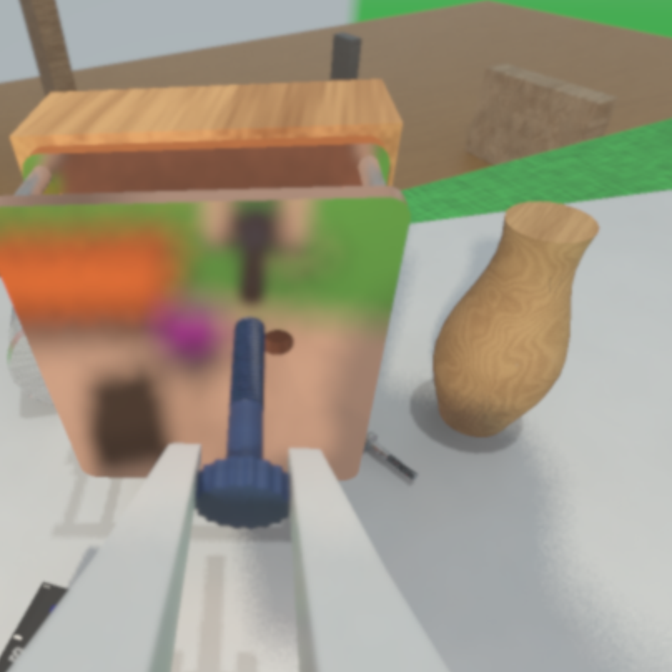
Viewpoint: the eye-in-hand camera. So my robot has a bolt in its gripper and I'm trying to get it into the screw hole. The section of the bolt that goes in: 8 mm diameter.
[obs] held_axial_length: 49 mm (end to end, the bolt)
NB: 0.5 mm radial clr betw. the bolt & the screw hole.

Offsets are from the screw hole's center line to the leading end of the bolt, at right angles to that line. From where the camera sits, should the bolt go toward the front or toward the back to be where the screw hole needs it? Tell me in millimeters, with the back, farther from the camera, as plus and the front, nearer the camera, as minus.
+10.5 mm
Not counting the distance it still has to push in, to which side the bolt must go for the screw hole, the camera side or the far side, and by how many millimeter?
To the far side, 10.5 mm.
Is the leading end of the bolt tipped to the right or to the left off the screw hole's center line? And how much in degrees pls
0 degrees
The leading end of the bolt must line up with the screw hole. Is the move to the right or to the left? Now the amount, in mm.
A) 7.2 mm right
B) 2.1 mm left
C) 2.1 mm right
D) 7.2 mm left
A
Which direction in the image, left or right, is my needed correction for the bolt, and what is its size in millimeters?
Right, 7.2 mm
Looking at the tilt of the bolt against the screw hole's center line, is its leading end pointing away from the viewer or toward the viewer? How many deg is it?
7 degrees toward
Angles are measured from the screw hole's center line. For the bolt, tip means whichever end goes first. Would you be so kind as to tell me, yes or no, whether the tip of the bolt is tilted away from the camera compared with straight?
No
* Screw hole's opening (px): [277, 342]
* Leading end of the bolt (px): [249, 327]
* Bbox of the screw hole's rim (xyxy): [260, 329, 294, 355]
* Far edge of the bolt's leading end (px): [249, 338]
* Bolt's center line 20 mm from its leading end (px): [247, 390]
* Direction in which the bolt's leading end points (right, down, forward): [0.05, -0.81, 0.59]
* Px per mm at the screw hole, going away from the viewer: 2.9
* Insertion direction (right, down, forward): [0.05, -0.73, 0.68]
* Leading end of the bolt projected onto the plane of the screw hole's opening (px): [250, 310]
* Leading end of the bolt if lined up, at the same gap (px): [277, 360]
